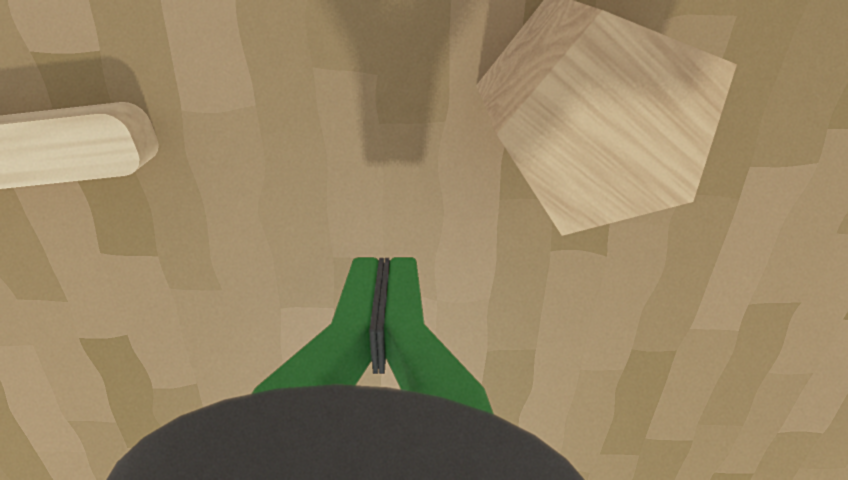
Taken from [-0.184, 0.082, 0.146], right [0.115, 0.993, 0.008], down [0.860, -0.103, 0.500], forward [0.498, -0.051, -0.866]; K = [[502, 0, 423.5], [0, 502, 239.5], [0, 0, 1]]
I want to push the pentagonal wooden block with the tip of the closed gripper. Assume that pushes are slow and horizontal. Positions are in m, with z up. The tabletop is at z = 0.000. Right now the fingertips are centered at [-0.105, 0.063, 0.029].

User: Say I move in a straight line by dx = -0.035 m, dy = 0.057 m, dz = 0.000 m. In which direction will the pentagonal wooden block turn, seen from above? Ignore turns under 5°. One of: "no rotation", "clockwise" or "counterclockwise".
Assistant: counterclockwise

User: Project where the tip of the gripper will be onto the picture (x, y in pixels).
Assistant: [596, 135]

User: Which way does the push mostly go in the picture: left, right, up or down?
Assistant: right

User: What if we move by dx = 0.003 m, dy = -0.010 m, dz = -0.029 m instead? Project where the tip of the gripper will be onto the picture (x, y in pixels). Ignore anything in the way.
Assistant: [362, 239]

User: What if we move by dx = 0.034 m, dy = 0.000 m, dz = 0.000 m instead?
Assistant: [402, 367]

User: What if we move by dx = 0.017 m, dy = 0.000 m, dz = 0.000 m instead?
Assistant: [394, 324]

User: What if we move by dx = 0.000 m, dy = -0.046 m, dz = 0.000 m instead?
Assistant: [225, 293]

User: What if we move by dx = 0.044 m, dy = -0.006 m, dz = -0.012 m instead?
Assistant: [390, 362]

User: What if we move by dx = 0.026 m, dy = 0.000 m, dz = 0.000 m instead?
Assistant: [397, 346]

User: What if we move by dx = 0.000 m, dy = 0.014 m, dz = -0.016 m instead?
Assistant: [434, 242]
